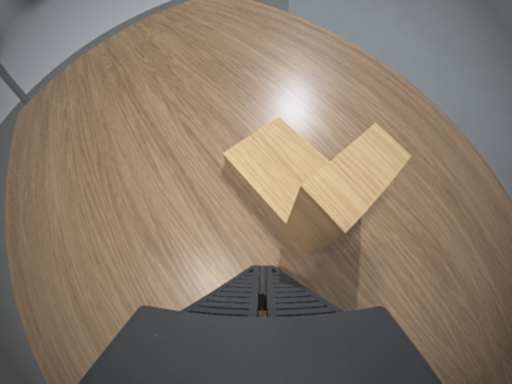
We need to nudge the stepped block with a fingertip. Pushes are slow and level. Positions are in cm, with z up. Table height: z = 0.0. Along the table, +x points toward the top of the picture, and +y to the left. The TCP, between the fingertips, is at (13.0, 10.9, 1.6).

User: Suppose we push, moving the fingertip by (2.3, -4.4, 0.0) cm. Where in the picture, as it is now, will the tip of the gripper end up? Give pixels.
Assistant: (329, 234)

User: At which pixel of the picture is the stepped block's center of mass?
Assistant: (319, 186)

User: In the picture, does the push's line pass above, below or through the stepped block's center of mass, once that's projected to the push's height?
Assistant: Below it

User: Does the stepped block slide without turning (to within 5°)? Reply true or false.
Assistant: false
